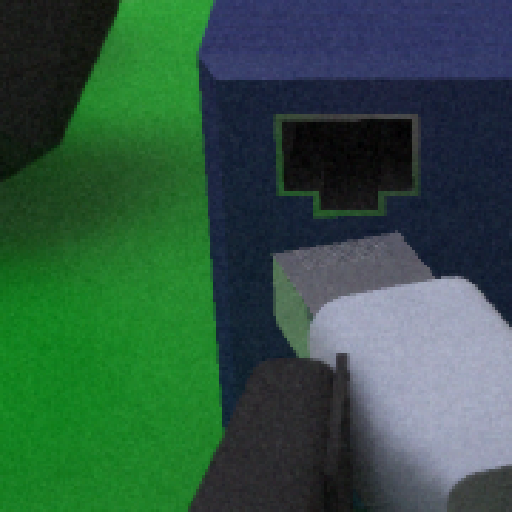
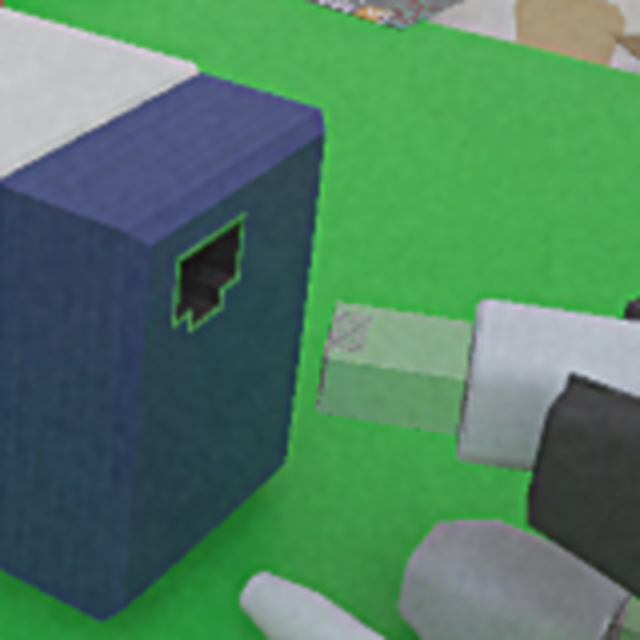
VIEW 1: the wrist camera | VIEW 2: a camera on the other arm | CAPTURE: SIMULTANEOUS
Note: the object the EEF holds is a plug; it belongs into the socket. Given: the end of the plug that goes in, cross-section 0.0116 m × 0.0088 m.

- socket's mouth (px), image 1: (347, 155)
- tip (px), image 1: (336, 275)
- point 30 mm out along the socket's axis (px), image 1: (328, 311)
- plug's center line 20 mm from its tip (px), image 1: (415, 384)
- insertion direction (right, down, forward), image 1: [0.00, -0.45, 0.89]
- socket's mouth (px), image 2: (209, 269)
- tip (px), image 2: (325, 355)
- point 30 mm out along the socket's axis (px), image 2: (461, 364)
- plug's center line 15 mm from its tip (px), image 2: (467, 378)
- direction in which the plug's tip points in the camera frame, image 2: [-0.95, -0.15, 0.29]
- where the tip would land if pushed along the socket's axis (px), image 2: (203, 308)
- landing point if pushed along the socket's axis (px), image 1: (345, 199)
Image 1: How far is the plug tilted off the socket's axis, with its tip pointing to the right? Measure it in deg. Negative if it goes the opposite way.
-21
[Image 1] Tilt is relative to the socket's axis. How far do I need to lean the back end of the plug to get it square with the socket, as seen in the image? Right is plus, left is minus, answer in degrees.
-21°
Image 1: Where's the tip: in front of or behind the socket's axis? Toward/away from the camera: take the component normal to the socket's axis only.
behind
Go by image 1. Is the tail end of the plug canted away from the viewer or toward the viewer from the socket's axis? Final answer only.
toward
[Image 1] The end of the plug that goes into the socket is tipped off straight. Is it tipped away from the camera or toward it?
away
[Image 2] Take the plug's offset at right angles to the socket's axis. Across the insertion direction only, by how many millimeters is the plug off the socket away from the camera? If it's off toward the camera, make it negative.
+2.2 mm
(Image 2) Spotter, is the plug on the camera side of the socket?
No
